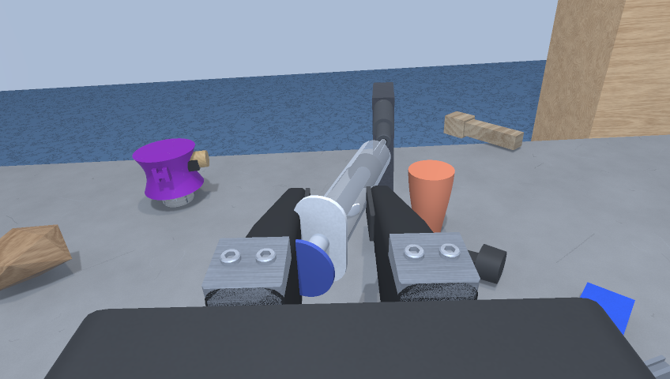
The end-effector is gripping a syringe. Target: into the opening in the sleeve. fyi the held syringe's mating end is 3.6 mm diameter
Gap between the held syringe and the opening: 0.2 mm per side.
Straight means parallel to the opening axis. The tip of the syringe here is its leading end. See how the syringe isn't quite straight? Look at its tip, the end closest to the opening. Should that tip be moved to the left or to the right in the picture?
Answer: Left
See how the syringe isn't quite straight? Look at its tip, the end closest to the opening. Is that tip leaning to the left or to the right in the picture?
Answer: Right
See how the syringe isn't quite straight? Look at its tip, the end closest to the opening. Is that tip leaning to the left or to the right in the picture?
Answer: Right
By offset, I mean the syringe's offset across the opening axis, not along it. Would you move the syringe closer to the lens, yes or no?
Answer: No
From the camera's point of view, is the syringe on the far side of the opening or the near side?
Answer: The near side
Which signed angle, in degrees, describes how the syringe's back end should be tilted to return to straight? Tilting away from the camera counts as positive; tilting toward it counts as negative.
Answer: +4°
